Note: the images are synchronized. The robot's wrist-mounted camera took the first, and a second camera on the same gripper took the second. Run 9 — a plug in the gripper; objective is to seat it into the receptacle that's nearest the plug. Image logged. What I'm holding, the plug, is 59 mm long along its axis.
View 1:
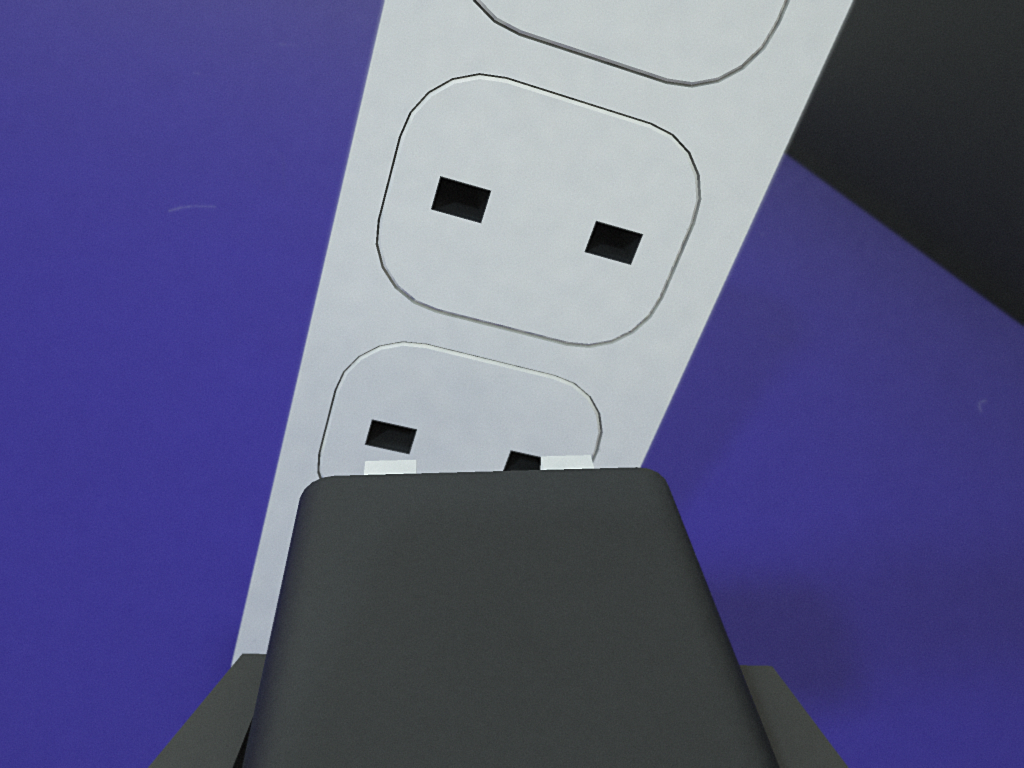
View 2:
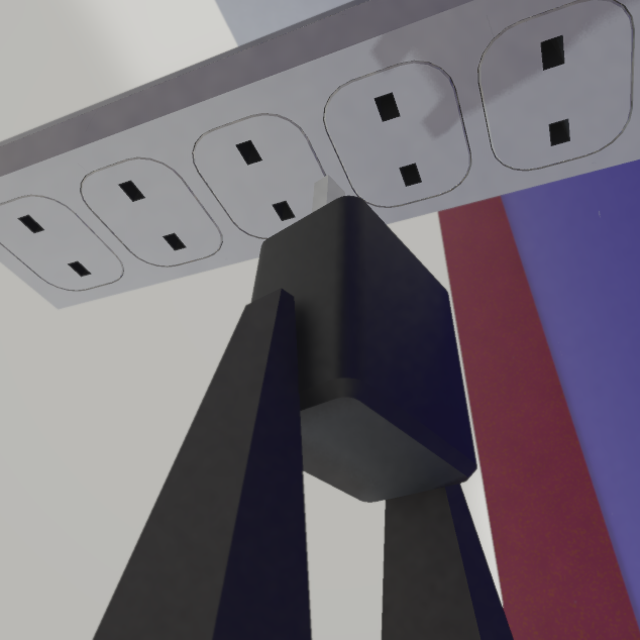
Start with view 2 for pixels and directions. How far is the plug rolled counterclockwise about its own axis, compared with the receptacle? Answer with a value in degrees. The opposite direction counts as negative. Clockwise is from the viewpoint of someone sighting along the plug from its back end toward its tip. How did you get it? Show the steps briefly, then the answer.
Across its tip, its midline runs from (351, 219) to (364, 211)
Matched to the receptacle, that would run from (350, 217) to (366, 213)
So it's rolled about 16° counterclockwise
=> 16
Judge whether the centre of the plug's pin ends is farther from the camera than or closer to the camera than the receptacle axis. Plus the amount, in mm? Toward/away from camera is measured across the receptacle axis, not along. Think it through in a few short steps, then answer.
View 2: tip at (358, 215), receptacle at (399, 143)
View 1: tip at (478, 468), receptacle at (460, 452)
Let g be the gap along the axis, d the offset away from view 2's camera, and s the offset to the right in view 2
s ≈ -11.3 mm
In view 2 it looks 15.6 mm out along the axis: 0.56 g + 0.83 d + 0.06 s = 15.6
In view 1 it looks 2.2 mm out along the axis: 0.55 g - 0.46 d + 0.7 s = 2.2
Solving: g = 22.2 mm, d = 4.6 mm
=> 4.6 mm farther
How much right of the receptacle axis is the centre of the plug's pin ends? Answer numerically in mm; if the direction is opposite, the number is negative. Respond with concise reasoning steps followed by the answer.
Tip at (358, 215), receptacle at (399, 143)
Gap along the axis ≈ 22.2 mm
Pushed straight in, it lands at (357, 161)
Its miss has a component of 42.7 px left
Scale that way ≈ 3.78 px/mm
Offset = 42.7 / 3.78 = 11.3 mm
=> -11.3
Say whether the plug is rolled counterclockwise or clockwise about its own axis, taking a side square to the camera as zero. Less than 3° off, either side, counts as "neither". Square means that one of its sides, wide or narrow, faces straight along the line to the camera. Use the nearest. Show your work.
Across its tip, its midline runs from (351, 219) to (364, 211)
Square to the camera, that would run from (349, 215) to (366, 215)
So it's rolled about 35° counterclockwise
=> Counterclockwise
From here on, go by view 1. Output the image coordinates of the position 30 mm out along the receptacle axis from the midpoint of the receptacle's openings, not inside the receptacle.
(467, 584)
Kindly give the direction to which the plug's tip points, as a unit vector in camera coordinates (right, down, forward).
[-0.08, -0.49, 0.87]
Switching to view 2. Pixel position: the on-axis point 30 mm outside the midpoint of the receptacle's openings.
(407, 219)
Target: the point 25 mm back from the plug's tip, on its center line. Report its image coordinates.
(358, 296)
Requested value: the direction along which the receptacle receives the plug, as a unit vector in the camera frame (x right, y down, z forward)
[0.04, -0.71, 0.70]
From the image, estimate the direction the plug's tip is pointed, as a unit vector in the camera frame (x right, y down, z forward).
[0.04, -0.71, 0.70]
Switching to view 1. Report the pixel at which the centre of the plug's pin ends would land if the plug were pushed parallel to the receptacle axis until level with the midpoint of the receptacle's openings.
(471, 383)
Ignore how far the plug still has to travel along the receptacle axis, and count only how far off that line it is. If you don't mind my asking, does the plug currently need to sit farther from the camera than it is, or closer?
farther
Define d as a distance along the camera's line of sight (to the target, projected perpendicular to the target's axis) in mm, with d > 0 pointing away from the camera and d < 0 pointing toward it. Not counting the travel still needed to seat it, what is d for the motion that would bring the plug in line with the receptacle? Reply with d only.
12.0
